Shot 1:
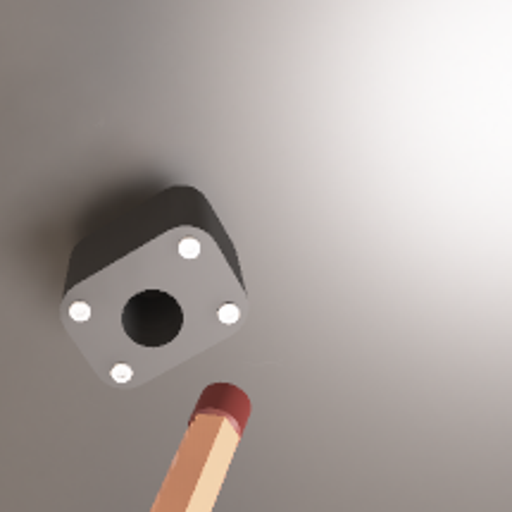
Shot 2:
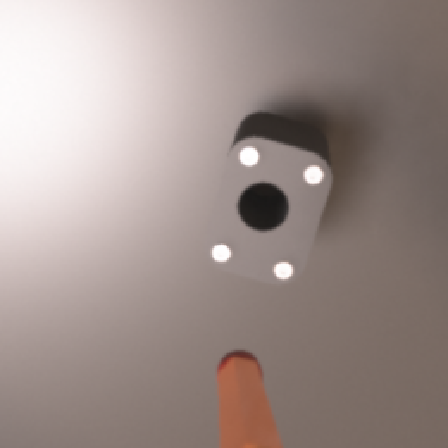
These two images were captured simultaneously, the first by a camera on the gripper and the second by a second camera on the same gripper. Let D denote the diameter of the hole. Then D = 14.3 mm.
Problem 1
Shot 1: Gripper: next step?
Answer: Tilt the held item's back end 18° right and 9° to the near side, pivoting on its leading end. Move the held item 13 mm left and 9 mm to the far side. Then slide it straight in.
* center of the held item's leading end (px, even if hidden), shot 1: [226, 400]
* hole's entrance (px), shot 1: [152, 318]
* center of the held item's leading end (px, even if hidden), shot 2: [239, 370]
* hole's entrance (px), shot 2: [263, 207]
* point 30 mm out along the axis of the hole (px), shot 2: [257, 245]
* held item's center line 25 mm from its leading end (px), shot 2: [242, 393]
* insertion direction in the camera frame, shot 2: [0.01, -0.31, 0.95]
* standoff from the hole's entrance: 62 mm
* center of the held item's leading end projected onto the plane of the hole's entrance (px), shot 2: [255, 261]
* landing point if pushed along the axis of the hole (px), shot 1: [207, 276]

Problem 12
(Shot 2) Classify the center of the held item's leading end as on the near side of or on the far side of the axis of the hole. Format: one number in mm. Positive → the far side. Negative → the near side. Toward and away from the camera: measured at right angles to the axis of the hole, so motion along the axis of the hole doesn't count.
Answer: 16

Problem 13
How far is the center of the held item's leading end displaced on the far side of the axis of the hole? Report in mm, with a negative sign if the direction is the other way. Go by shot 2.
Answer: 16
